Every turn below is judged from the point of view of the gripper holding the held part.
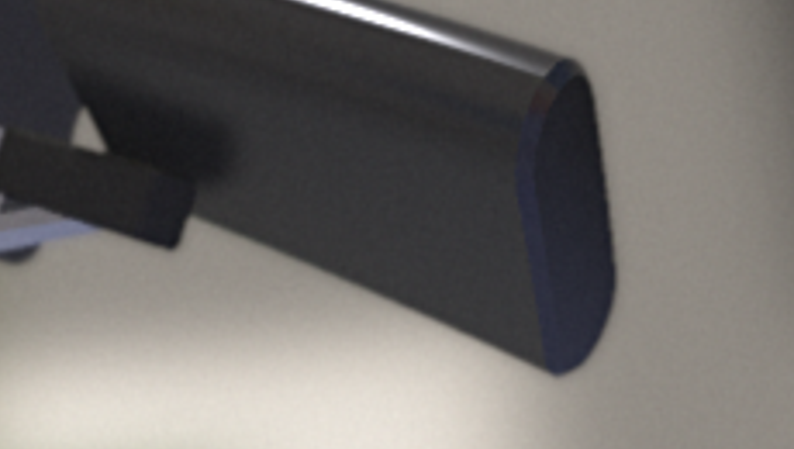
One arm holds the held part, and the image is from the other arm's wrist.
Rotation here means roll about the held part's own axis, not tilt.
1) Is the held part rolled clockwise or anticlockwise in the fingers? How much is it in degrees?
Anticlockwise, 32°
